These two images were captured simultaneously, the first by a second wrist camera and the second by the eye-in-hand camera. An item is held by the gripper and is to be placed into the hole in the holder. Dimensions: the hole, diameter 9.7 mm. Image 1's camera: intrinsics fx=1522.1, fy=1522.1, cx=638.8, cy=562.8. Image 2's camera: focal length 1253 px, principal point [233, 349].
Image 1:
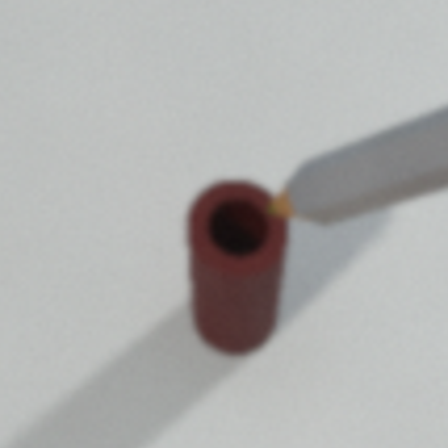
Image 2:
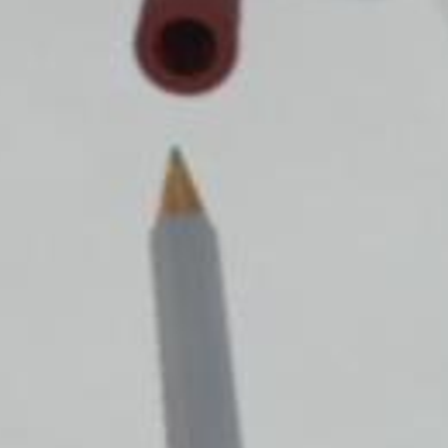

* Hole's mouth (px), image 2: [186, 47]
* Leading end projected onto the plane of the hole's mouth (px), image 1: [266, 252]
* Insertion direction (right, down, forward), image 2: [0.03, -0.60, 0.80]
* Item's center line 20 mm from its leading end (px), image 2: [186, 265]
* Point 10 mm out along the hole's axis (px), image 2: [182, 75]
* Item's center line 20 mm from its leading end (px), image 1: [333, 187]
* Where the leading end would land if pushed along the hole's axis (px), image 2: [183, 83]
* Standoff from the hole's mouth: 0.0212 m
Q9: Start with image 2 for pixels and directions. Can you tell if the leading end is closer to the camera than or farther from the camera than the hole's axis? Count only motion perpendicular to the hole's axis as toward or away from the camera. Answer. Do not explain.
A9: Farther
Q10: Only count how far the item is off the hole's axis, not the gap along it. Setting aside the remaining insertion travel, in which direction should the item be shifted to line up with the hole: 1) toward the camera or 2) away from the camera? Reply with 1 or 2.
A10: 1
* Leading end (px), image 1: [270, 209]
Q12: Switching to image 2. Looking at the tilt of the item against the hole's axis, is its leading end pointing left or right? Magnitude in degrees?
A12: 10.5 degrees left
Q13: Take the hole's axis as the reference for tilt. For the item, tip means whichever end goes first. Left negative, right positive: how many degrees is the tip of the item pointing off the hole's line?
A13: -10.5°
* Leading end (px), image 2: [174, 148]
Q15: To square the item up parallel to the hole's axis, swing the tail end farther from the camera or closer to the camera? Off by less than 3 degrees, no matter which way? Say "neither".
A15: Closer
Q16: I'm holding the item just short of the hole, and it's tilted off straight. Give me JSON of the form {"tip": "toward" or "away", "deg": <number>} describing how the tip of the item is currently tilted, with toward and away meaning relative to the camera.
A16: {"tip": "toward", "deg": 21.7}
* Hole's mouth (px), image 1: [238, 227]
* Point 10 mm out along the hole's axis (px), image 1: [239, 207]
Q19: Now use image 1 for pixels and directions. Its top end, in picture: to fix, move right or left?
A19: left
